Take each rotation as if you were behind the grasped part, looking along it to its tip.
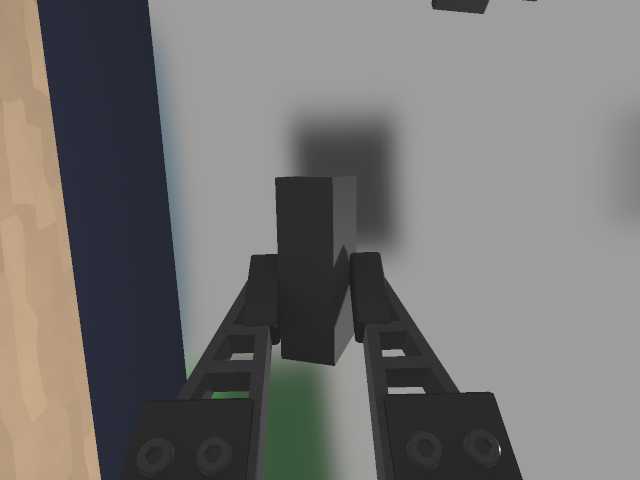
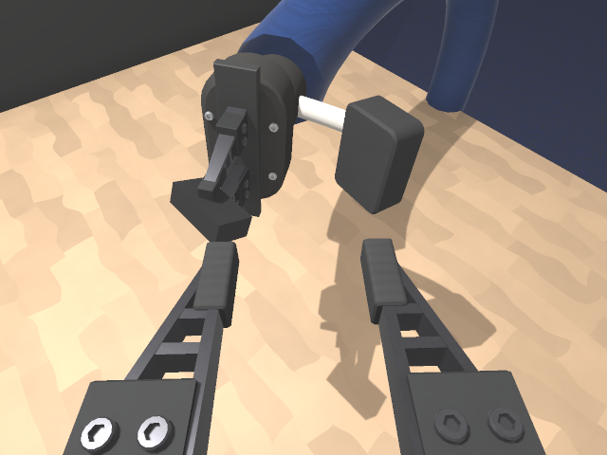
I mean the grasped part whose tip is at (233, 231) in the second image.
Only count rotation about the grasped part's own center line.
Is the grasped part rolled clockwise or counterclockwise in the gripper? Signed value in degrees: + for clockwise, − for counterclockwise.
-19.2
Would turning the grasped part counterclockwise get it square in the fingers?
no
